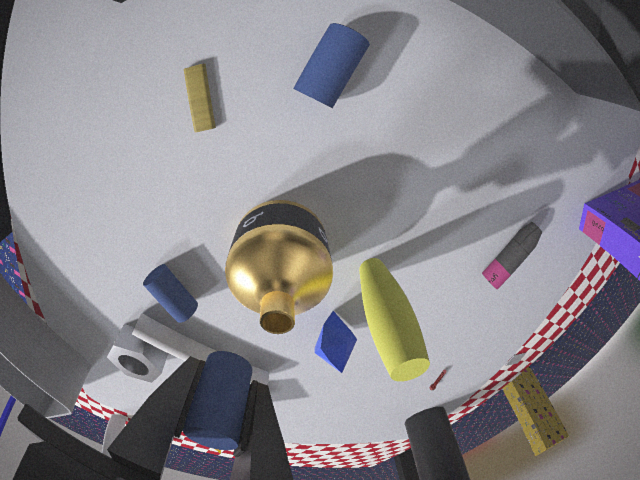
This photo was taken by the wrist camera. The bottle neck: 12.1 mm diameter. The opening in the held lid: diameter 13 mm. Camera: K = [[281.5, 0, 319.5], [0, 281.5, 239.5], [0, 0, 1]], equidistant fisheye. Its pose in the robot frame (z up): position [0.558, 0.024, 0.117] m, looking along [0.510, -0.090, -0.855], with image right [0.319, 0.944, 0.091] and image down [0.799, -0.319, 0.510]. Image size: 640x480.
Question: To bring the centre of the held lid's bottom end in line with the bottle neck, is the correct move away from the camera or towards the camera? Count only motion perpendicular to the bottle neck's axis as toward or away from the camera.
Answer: Towards
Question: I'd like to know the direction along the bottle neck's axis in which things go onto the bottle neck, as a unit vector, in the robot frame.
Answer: [0.00, 0.00, -1.00]
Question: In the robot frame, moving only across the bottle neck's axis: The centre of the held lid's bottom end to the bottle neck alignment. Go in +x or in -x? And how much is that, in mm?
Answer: -x, 6 mm
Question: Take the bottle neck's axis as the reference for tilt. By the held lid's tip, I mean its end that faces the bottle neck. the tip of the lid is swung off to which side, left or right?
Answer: right
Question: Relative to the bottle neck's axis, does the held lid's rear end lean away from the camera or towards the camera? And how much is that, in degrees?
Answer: Towards, 2°
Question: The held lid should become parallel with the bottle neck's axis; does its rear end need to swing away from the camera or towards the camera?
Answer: Away
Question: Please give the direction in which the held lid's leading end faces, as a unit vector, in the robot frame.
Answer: [0.09, 0.07, -0.99]
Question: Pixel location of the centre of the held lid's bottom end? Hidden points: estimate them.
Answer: (229, 365)
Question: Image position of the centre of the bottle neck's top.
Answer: (277, 323)
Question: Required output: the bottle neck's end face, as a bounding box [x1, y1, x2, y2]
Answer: [259, 310, 295, 334]
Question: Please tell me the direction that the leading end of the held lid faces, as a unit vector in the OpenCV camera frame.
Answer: [0.00, -0.46, 0.89]
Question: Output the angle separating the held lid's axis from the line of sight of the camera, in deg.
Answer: 56°
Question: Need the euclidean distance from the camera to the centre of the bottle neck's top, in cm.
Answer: 9.6 cm
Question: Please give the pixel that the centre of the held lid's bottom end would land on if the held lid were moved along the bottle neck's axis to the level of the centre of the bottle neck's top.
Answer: (232, 346)
